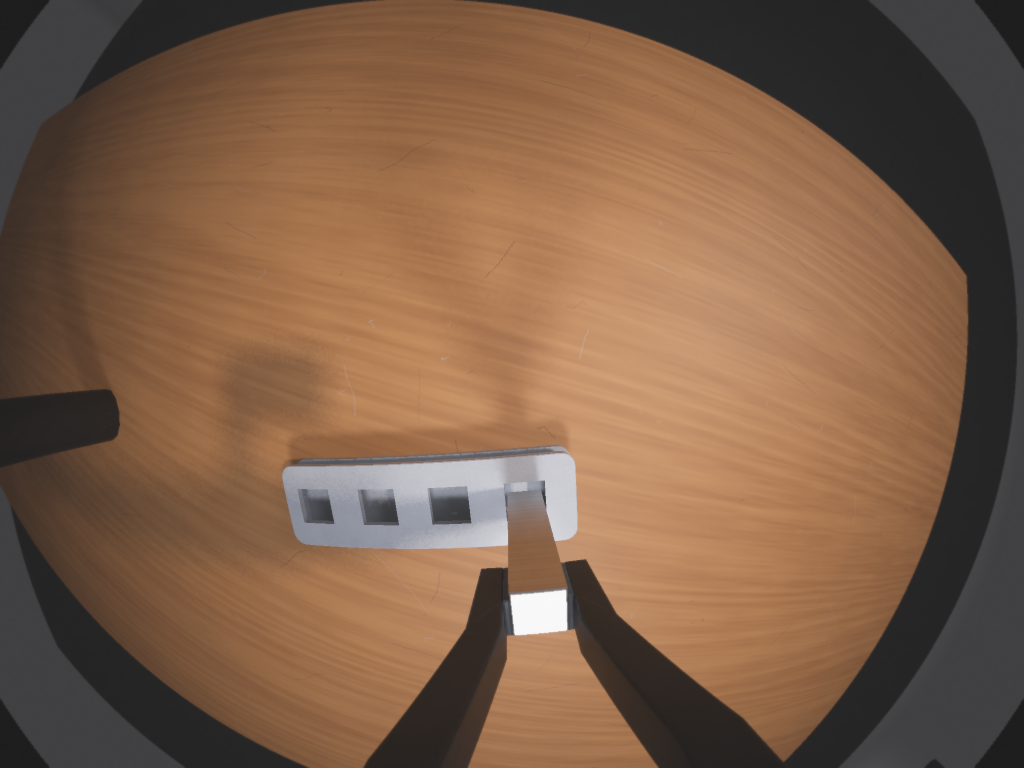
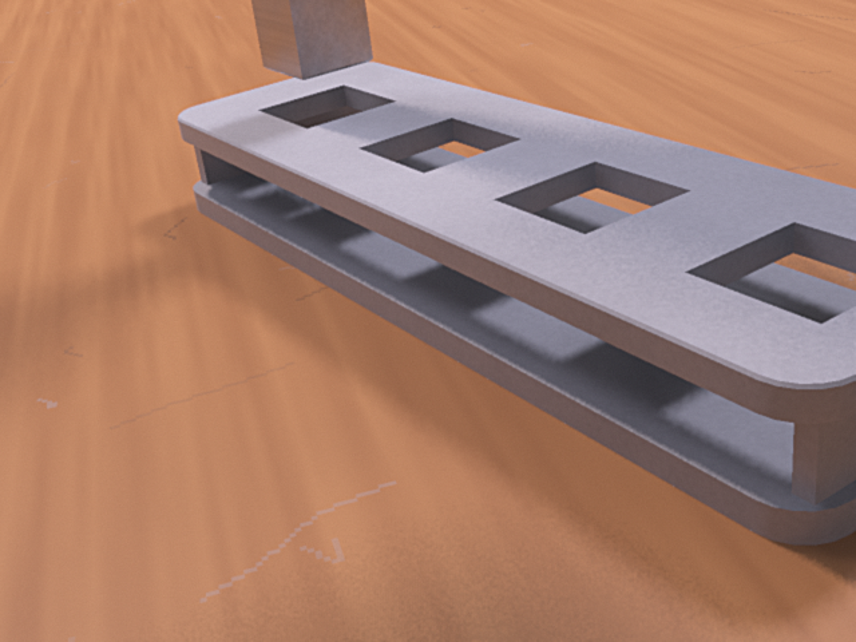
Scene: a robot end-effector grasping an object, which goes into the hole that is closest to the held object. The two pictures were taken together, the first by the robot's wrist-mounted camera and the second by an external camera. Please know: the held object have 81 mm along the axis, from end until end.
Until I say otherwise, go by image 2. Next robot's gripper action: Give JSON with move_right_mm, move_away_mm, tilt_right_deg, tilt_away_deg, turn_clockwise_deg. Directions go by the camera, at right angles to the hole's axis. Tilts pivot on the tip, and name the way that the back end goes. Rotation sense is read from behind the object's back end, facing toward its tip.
{"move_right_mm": 0.3, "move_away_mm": 0.8, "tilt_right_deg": 0, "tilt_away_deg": 0, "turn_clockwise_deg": 0}
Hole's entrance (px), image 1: (525, 501)
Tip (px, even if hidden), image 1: (525, 505)
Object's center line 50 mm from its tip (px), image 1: (532, 558)
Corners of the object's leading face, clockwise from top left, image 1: (508, 493), (539, 490), (541, 518), (511, 520)
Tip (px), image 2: (318, 65)
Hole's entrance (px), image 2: (326, 105)
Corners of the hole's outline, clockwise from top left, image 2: (257, 110), (343, 84), (397, 101), (307, 129)
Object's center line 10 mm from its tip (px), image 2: (309, 11)
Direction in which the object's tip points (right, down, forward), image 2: [0.12, 0.88, 0.45]
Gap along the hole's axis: 8.0 mm
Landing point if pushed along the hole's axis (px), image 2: (324, 107)
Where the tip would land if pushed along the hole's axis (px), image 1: (524, 499)
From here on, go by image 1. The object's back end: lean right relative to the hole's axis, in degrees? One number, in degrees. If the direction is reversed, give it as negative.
0
